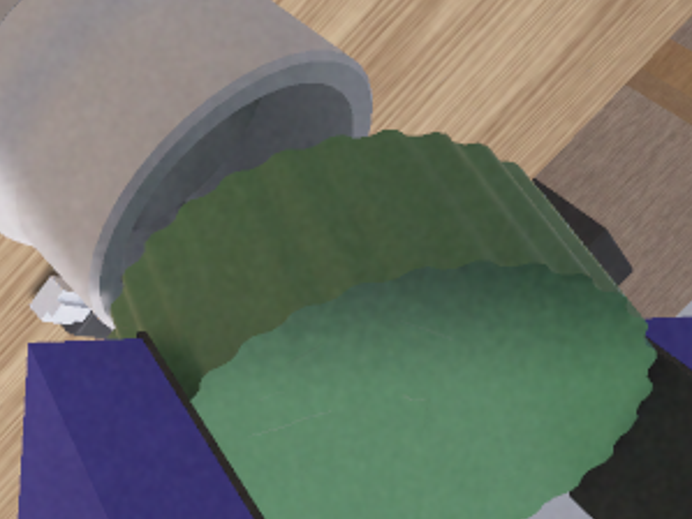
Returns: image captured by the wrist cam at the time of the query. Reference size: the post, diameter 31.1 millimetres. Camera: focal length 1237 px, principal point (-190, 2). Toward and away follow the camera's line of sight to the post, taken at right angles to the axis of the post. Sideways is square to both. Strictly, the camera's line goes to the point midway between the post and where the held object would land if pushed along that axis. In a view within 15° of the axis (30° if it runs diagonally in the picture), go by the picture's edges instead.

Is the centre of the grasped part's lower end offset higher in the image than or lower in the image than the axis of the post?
lower
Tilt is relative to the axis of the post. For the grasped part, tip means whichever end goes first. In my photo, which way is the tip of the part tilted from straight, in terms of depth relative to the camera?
Away from the camera
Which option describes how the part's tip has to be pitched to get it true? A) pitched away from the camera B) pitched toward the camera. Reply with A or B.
B
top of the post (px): (239, 205)
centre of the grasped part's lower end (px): (326, 299)
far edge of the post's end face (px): (294, 254)
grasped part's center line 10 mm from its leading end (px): (383, 402)
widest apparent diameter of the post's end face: 350 px
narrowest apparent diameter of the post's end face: 162 px
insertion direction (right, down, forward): [-0.46, -0.52, 0.71]
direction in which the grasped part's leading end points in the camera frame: [-0.07, -0.57, 0.82]
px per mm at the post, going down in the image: 11.7
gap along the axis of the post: 10.5 mm
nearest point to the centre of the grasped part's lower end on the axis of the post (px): (333, 289)
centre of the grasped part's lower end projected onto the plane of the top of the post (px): (233, 214)
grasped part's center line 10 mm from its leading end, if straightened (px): (429, 392)
